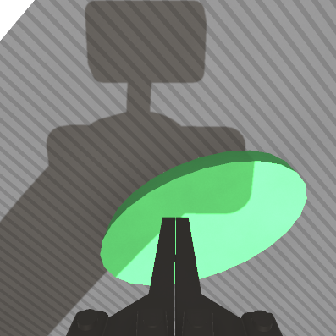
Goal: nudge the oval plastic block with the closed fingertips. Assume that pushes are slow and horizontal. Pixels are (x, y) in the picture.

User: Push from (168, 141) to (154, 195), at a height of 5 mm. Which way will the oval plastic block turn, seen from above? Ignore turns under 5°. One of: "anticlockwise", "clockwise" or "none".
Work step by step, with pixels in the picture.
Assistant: In the picture, it goes mostly down.
The center of mass is at (199, 219). Projected to the push's height, it's at (198, 214).
The push's line passes left of the center of mass.
Pushing down, left of the center of mass, turns it counterclockwise.
Answer: anticlockwise
